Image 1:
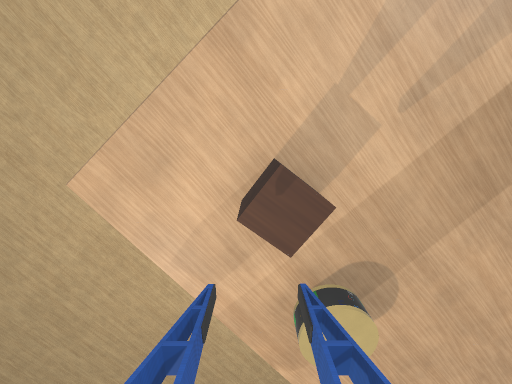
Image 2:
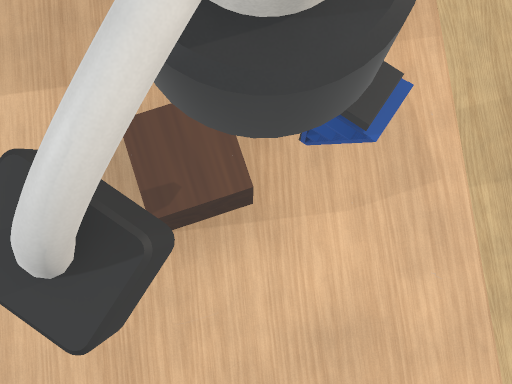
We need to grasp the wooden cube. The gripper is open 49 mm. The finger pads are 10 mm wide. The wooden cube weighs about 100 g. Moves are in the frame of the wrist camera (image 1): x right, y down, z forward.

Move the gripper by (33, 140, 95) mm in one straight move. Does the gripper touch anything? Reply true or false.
false

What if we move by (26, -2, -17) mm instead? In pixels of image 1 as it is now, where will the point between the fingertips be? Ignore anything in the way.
(306, 303)

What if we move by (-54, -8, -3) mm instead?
(165, 279)
